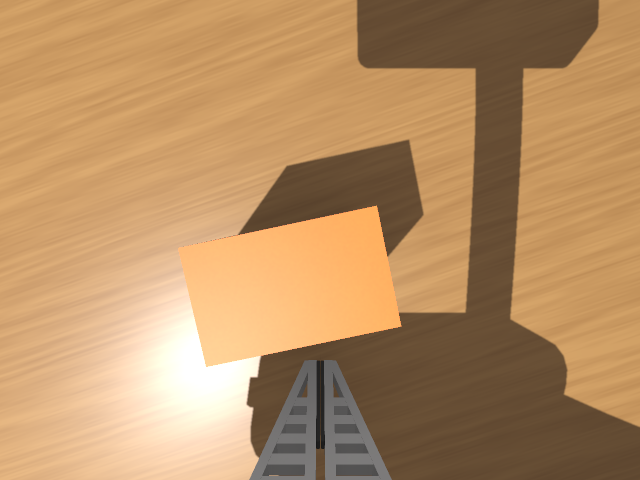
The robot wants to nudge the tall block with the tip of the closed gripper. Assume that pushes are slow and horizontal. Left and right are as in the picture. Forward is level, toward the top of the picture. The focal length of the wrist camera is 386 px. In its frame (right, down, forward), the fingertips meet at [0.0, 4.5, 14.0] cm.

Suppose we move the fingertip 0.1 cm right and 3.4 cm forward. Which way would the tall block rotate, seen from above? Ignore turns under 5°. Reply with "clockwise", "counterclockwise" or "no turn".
counterclockwise
